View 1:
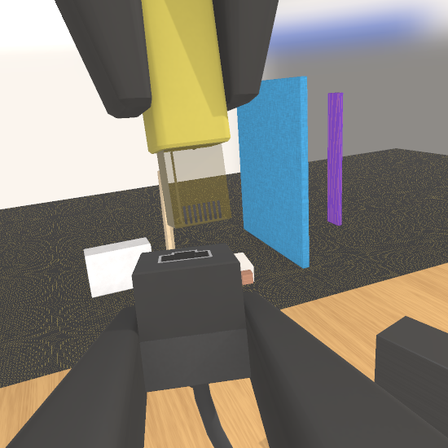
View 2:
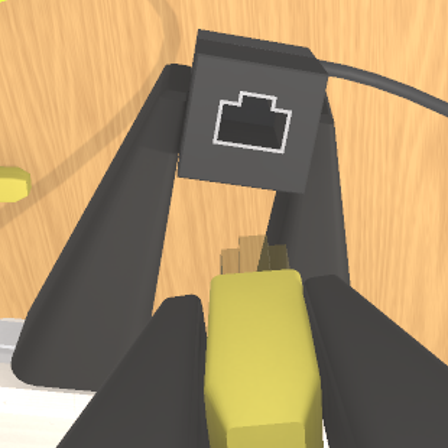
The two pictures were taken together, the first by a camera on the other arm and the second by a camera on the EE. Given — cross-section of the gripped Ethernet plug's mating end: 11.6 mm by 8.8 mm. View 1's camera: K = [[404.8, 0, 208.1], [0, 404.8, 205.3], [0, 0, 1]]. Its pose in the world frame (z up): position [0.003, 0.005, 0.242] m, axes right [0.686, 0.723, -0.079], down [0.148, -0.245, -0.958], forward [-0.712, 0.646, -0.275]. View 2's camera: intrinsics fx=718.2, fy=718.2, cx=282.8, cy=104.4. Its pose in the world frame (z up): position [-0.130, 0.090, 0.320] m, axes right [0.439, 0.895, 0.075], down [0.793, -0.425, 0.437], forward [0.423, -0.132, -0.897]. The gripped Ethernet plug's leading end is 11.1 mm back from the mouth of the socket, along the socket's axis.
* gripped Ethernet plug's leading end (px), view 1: [199, 222]
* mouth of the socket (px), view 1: [184, 256]
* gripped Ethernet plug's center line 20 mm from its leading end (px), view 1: [184, 122]
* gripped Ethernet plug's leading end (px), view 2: [254, 263]
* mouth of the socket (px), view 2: [252, 127]
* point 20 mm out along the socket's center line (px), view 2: [260, 163]
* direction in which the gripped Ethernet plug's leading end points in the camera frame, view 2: [-0.07, -0.25, 0.97]
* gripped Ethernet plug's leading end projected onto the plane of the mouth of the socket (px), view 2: [250, 236]
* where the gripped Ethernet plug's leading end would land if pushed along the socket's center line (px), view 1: [204, 276]
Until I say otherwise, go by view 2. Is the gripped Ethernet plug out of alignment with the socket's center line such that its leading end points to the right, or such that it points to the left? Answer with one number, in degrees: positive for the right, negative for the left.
+2
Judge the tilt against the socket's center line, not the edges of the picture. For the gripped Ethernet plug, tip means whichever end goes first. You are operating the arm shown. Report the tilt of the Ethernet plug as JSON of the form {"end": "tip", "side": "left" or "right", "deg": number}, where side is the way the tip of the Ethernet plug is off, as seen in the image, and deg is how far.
{"end": "tip", "side": "right", "deg": 2}
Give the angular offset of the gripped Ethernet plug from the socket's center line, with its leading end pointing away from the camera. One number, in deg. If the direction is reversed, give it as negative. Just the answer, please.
+1
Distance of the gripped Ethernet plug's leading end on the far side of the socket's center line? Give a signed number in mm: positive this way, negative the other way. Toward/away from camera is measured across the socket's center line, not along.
+21.8
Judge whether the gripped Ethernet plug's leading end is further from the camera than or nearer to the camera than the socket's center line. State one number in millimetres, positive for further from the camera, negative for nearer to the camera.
+21.8
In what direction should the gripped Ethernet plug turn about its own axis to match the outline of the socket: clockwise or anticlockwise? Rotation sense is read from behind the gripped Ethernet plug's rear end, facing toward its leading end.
clockwise
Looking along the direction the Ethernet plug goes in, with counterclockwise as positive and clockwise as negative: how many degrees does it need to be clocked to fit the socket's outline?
-14°
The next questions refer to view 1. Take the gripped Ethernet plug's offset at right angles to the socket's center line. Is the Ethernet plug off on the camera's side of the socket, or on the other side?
the camera's side
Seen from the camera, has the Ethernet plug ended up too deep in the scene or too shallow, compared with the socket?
Too shallow
